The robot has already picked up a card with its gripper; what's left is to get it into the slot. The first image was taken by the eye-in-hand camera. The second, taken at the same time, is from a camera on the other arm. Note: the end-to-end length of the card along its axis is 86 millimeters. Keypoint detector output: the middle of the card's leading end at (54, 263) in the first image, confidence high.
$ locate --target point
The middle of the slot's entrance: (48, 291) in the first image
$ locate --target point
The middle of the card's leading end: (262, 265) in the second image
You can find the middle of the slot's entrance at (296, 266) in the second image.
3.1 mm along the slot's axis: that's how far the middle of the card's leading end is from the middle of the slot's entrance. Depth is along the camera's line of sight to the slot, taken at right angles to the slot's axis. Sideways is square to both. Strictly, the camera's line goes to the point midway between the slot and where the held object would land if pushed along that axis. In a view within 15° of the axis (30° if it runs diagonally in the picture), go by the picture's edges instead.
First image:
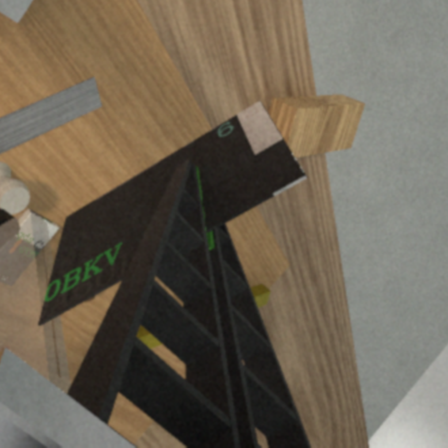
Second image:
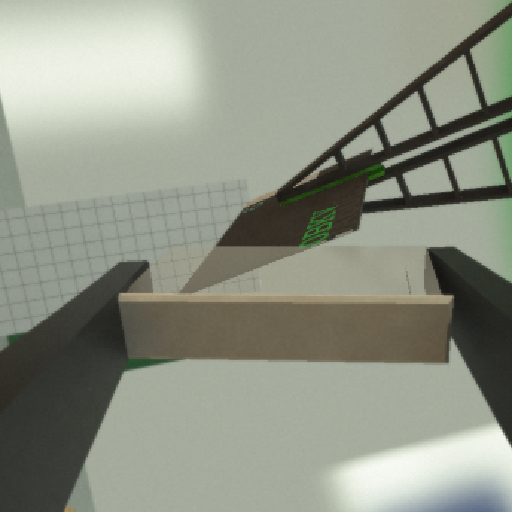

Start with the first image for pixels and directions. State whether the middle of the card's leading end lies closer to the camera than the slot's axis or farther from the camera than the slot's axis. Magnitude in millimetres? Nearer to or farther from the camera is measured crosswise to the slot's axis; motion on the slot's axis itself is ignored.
farther, 6.2 mm

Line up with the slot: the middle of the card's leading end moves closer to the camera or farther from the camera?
closer

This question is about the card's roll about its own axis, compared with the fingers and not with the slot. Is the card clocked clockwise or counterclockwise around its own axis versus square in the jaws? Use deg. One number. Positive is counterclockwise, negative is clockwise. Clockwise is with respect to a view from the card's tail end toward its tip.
0

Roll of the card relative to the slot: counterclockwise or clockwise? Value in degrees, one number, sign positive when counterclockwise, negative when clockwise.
-22

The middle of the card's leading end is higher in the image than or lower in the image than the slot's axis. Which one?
higher

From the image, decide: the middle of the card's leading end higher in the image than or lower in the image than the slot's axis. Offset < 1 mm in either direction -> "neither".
higher

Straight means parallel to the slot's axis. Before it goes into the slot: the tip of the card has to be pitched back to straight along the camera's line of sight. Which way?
Toward the lens

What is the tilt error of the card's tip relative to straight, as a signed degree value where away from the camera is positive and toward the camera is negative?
+6°
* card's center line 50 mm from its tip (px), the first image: (179, 190)
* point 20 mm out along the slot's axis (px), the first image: (101, 262)
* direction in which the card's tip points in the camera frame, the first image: [-0.84, 0.52, 0.19]
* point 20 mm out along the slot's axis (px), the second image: (304, 243)
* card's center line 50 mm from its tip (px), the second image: (293, 205)
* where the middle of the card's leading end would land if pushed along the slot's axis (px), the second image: (260, 268)
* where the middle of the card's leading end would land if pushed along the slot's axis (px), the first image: (46, 268)
